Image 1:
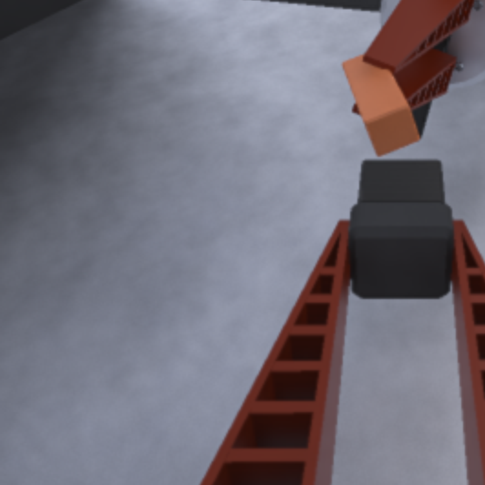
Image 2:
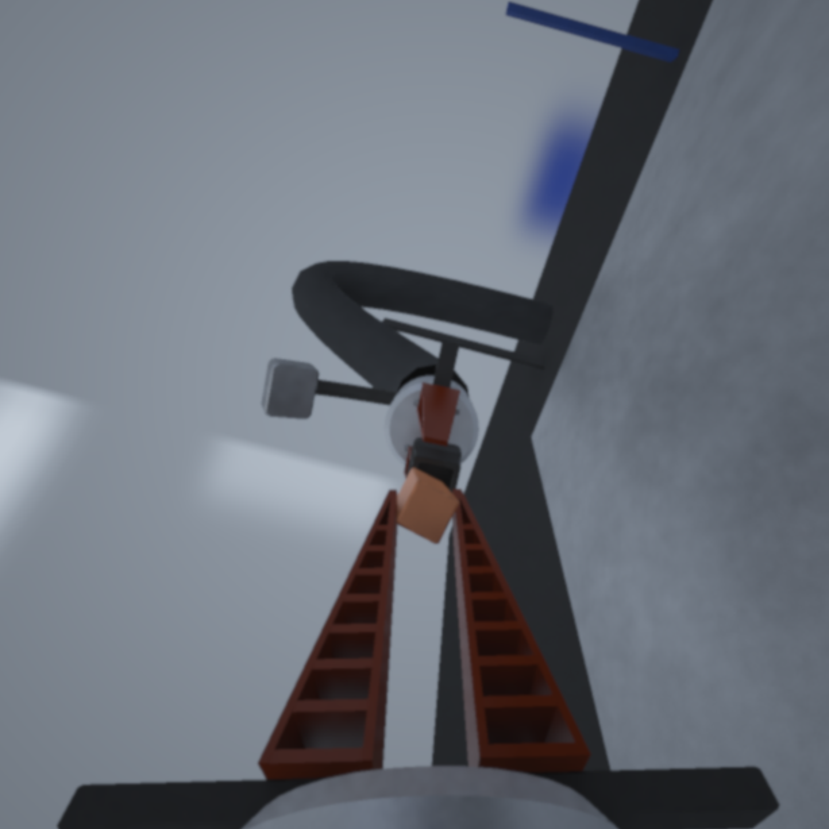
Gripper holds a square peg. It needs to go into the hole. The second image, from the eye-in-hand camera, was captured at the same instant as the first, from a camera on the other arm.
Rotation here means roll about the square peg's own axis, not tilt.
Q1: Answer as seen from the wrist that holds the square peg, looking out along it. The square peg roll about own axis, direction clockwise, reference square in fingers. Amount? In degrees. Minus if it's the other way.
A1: 28
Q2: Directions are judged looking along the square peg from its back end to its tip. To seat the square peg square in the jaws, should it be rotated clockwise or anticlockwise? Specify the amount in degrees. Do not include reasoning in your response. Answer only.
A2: Anticlockwise, 28°
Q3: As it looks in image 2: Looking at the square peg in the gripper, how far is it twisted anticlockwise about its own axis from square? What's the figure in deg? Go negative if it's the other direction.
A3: -28
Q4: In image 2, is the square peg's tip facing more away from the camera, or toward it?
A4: Away
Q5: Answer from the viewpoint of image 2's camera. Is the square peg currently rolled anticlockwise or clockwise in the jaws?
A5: Clockwise
